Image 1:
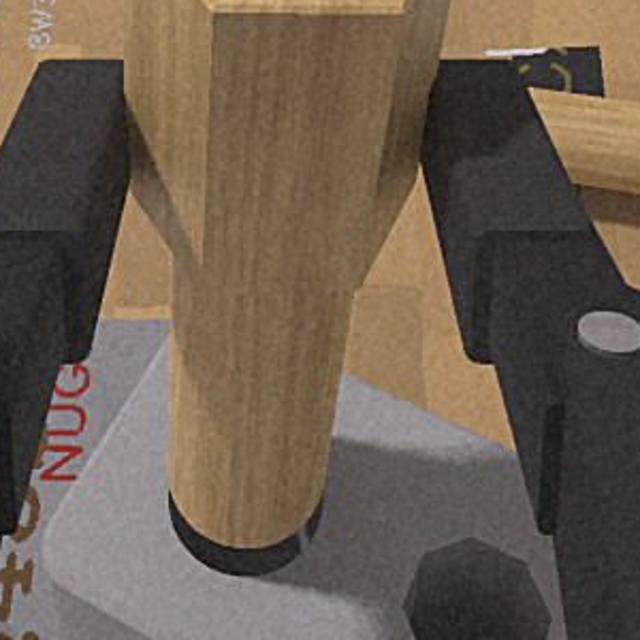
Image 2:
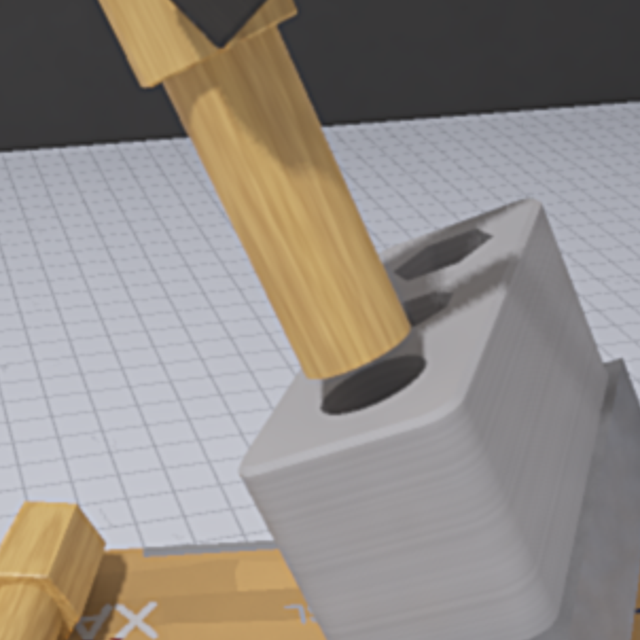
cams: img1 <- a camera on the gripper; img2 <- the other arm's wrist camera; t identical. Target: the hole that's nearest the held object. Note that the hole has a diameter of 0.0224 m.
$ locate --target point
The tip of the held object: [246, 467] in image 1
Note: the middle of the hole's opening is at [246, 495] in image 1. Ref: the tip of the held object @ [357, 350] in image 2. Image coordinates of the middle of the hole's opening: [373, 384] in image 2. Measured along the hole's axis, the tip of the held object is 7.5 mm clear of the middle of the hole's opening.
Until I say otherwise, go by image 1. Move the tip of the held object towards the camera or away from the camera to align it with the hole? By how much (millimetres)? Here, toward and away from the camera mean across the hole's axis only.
0.0 mm
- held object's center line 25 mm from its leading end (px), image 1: [255, 364]
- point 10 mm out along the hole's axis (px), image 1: [246, 458]
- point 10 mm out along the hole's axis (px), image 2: [352, 339]
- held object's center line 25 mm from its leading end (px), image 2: [301, 231]
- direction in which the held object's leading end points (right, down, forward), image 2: [0.42, 0.84, 0.35]
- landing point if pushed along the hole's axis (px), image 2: [373, 384]
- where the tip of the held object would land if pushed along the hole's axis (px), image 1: [246, 495]
